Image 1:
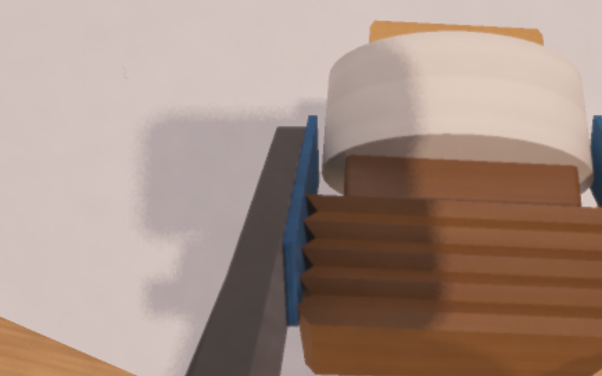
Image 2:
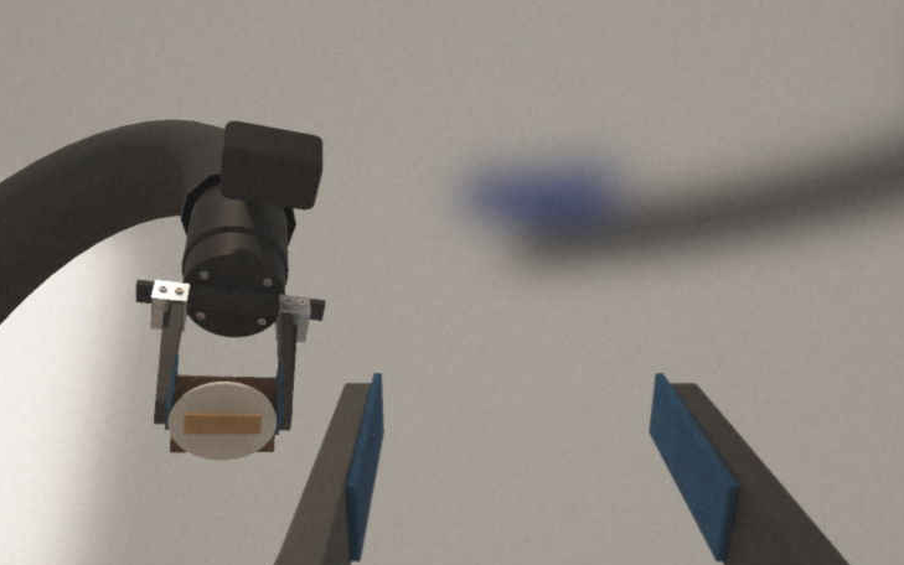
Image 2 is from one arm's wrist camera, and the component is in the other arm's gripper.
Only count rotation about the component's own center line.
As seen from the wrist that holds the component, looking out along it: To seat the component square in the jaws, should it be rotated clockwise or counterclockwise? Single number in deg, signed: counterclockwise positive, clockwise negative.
2.8
